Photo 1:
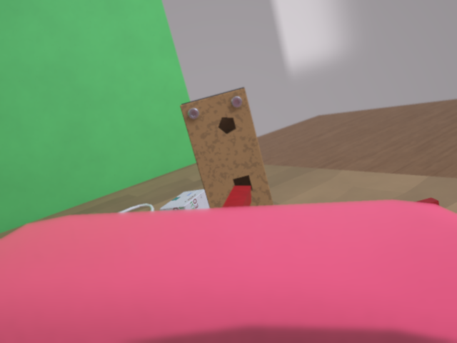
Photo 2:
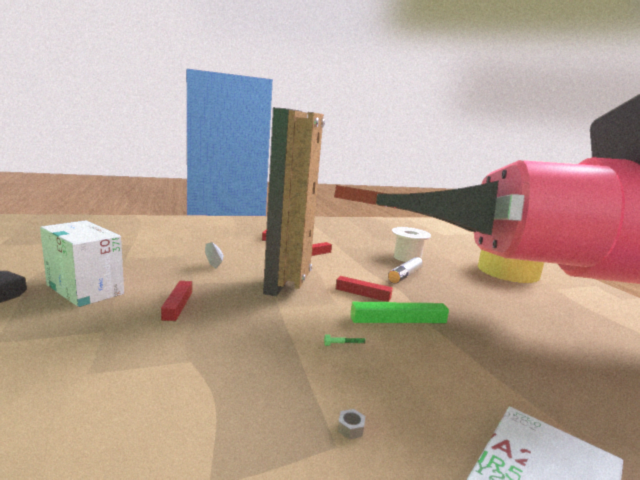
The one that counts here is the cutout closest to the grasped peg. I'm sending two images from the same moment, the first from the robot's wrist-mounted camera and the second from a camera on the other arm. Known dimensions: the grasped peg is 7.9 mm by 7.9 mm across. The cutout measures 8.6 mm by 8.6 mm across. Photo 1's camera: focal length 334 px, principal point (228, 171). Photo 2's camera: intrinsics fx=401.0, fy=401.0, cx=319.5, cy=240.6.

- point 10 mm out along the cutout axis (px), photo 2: (329, 190)
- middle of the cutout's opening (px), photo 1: (242, 184)
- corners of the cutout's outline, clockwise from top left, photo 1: (232, 179), (248, 174), (253, 190), (236, 194)
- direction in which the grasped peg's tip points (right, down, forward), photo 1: [0.19, -0.27, 0.94]
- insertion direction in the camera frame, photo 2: [-0.98, -0.14, 0.15]
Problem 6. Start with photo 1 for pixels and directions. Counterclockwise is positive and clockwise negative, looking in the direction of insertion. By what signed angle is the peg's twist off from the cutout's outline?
-12°
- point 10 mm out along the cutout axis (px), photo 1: (244, 190)
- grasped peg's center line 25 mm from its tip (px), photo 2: (374, 198)
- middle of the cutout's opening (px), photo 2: (313, 188)
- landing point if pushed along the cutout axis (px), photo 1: (240, 185)
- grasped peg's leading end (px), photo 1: (242, 193)
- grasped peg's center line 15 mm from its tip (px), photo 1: (237, 205)
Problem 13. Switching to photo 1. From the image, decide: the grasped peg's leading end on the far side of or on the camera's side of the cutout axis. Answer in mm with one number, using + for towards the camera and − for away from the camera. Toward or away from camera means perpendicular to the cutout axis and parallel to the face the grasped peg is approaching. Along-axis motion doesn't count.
0
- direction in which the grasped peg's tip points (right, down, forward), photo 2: [-0.91, -0.20, 0.36]
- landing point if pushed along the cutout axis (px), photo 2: (313, 188)
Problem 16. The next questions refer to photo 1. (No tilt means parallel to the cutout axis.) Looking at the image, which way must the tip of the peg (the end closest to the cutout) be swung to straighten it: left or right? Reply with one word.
left
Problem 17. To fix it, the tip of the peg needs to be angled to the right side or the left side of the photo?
It needs to be angled to the left side.
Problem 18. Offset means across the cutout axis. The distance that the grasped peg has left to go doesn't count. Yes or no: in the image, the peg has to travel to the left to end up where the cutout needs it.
No
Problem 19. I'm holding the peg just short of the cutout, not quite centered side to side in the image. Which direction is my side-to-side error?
Leftward.
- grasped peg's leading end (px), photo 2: (336, 191)
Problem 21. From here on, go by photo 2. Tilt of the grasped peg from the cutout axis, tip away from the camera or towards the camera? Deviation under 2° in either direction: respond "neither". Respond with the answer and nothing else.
away
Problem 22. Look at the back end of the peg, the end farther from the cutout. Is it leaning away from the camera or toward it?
Toward it
